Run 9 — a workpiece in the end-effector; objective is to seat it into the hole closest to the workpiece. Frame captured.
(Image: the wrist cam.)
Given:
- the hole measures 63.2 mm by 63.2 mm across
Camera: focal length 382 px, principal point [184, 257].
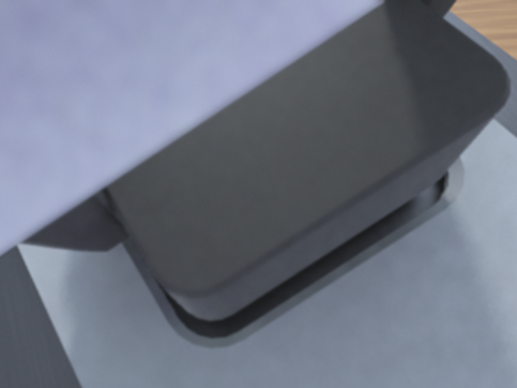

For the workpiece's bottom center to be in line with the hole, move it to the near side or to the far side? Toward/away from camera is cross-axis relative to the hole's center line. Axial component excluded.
Near side
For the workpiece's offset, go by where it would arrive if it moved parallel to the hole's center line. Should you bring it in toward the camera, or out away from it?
In toward the camera
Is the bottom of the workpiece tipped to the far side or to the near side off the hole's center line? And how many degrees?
0 degrees
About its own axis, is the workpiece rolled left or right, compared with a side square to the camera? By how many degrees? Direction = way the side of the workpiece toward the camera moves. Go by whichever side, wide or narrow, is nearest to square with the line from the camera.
Right, 31 degrees
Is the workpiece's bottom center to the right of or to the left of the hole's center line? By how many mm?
0 mm
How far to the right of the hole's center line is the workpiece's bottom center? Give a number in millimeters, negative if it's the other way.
0
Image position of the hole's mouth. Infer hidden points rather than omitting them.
[244, 153]
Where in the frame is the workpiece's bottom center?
[244, 144]
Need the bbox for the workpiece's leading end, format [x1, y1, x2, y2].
[78, 2, 454, 328]
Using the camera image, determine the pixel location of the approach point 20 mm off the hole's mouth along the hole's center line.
[240, 88]
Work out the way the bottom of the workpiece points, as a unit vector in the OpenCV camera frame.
[0.19, 0.31, 0.93]
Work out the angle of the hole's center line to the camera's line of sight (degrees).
33 degrees
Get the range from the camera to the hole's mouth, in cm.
8.9 cm
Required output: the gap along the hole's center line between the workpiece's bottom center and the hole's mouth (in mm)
1 mm
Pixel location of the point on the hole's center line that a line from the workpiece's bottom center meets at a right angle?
[244, 150]
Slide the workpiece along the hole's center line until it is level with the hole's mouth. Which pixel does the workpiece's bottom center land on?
[244, 148]
